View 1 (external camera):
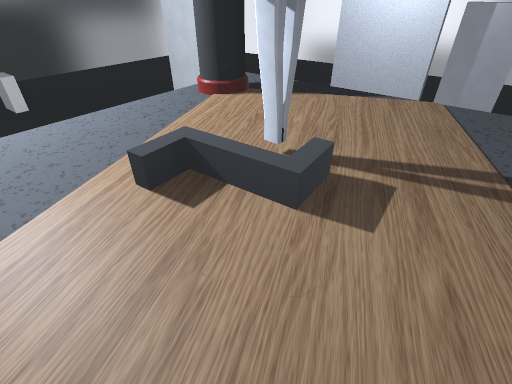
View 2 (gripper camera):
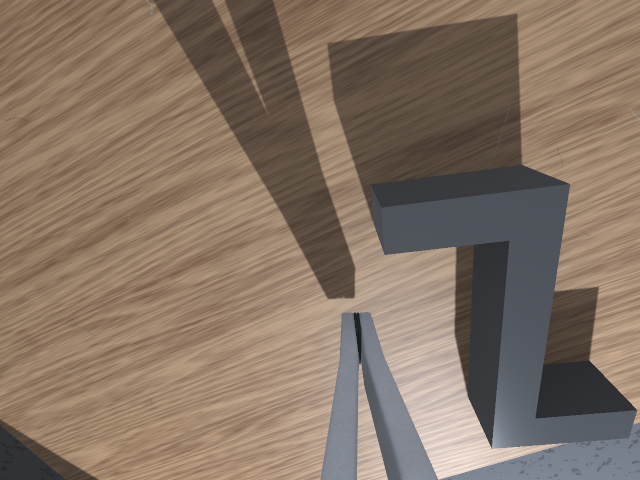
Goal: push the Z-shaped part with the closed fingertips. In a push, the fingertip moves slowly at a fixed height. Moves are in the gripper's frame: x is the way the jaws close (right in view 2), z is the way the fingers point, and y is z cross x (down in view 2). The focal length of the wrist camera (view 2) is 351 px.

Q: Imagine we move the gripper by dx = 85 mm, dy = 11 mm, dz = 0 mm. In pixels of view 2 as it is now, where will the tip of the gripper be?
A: (530, 344)

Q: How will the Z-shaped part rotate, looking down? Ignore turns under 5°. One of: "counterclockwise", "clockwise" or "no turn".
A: counterclockwise

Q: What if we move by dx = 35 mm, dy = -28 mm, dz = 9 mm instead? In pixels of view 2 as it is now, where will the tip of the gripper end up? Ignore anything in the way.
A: (428, 266)

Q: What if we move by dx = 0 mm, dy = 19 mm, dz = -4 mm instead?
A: (356, 365)

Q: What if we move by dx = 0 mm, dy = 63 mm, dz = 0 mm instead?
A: (354, 421)

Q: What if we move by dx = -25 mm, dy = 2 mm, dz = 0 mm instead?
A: (304, 332)
